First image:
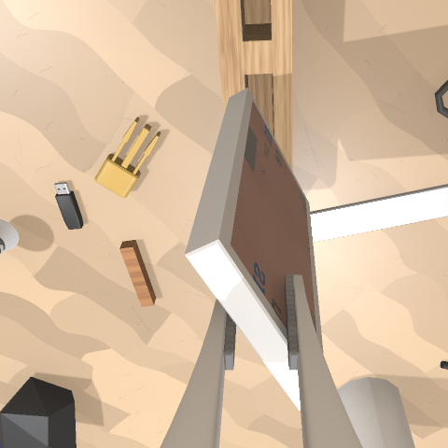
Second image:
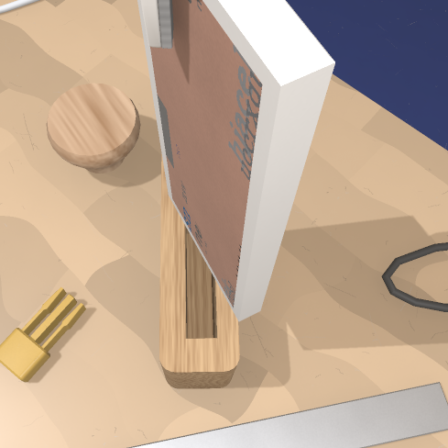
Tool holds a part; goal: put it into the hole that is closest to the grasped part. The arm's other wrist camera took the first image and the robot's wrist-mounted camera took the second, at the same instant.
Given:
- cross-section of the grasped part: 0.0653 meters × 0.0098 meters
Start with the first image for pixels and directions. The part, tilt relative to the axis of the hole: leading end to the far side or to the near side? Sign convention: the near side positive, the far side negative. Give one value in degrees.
0

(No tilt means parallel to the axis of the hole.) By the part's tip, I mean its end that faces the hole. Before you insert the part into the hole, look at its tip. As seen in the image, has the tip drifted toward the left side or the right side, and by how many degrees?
The right side, 2 degrees

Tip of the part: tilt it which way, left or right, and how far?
2° to the left

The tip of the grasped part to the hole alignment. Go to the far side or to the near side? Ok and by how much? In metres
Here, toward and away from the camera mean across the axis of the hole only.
0.0004 m to the far side

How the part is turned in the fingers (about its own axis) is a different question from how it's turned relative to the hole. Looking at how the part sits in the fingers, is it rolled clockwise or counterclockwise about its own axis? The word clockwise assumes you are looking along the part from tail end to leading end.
counterclockwise

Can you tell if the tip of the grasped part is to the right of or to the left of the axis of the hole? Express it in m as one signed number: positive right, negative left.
0.0049

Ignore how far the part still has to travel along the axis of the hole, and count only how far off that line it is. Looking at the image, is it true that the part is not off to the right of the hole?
No

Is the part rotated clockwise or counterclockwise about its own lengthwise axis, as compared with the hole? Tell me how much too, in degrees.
26° counterclockwise

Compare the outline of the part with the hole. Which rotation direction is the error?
Counterclockwise
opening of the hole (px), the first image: [261, 145]
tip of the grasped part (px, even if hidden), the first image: [271, 153]
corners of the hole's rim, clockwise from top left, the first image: [244, 74], [272, 73], [276, 205], [252, 206]
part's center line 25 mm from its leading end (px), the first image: [270, 175]
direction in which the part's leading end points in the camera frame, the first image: [0.03, -0.59, 0.81]
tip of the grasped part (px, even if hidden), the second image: [212, 250]
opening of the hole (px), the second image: [200, 262]
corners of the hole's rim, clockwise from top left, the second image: [185, 195], [212, 194], [217, 337], [186, 338]
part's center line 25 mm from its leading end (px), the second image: [212, 223]
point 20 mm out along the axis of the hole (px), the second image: [200, 243]
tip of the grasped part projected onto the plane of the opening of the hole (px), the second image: [211, 261]
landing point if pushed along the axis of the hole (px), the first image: [271, 144]
